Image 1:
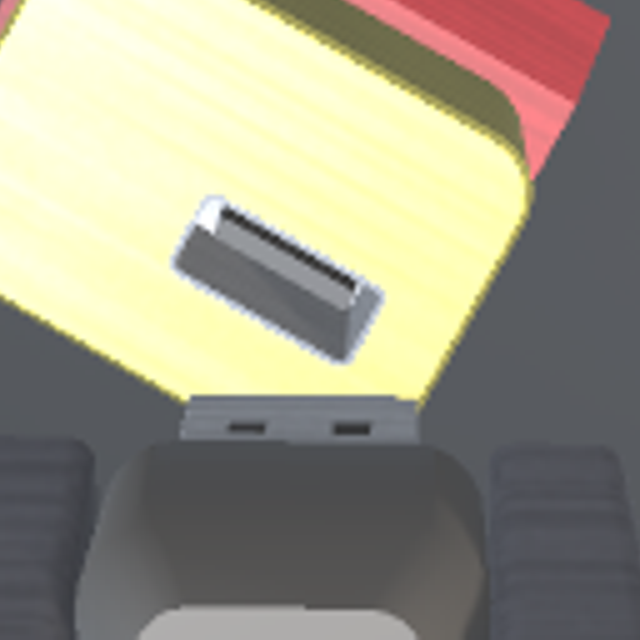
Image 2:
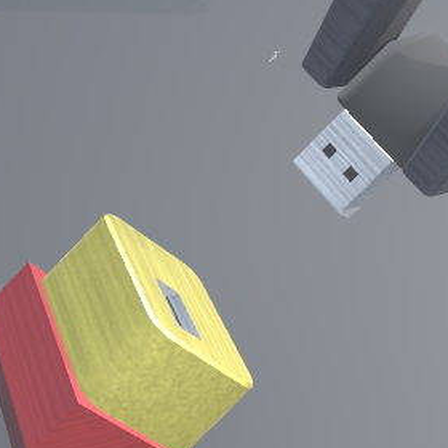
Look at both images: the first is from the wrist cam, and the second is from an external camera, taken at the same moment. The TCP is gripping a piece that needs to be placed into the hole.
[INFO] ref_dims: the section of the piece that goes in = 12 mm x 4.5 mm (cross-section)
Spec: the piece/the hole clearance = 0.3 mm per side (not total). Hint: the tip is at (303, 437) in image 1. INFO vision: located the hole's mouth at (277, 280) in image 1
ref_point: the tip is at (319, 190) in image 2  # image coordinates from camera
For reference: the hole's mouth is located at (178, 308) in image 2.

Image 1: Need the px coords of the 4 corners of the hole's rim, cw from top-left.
(210, 196), (382, 295), (343, 364), (171, 266)
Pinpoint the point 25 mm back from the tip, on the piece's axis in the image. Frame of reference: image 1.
(282, 623)
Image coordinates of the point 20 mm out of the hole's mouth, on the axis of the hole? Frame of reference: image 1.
(259, 379)
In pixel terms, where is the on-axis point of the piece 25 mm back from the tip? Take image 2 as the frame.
(433, 78)
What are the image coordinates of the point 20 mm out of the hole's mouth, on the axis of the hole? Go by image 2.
(264, 222)
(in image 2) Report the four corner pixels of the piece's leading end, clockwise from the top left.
(290, 161), (301, 167), (347, 220), (338, 215)
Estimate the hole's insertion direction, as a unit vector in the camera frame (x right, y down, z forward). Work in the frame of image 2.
[-0.69, 0.71, 0.14]
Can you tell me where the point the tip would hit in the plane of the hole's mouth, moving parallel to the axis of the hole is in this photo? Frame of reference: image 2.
(188, 322)
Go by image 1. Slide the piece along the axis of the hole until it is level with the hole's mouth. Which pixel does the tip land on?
(322, 279)
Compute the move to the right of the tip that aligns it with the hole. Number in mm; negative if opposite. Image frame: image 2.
-3
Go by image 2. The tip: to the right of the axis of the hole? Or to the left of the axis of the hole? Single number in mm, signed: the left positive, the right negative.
-3
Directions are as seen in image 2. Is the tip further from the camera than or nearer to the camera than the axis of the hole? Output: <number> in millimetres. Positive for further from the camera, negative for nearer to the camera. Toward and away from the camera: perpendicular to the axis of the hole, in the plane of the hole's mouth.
-1
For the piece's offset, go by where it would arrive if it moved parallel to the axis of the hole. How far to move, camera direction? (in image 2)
1 mm away from the camera.
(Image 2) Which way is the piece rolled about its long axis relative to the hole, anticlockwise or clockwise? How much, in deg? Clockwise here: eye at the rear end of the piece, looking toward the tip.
anticlockwise, 29°
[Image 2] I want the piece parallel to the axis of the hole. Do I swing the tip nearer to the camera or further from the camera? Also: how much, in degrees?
0°
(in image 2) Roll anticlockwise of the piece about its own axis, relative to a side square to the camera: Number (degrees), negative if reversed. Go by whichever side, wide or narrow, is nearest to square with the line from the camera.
-22
